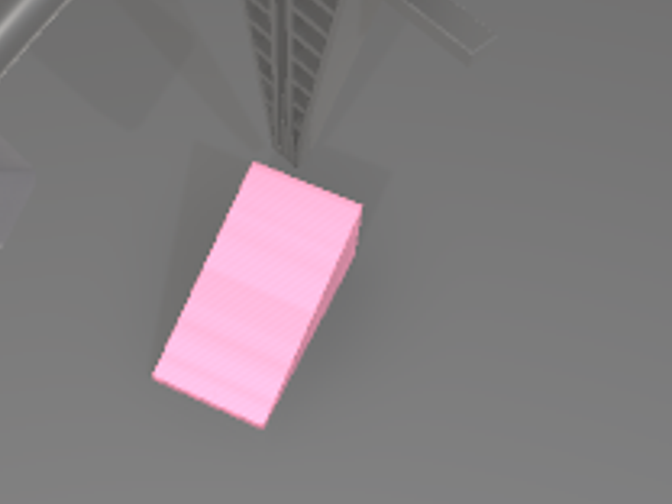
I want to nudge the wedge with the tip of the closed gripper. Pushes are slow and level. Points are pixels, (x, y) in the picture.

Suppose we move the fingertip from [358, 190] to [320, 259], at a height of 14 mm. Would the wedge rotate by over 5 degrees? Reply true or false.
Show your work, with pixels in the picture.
In the picture, it goes mostly down.
The center of mass is at [271, 276]. Projected to the push's height, it's at [271, 271].
The push's line passes right of the center of mass.
Pushing down, right of the center of mass, turns it clockwise.
Answer: true
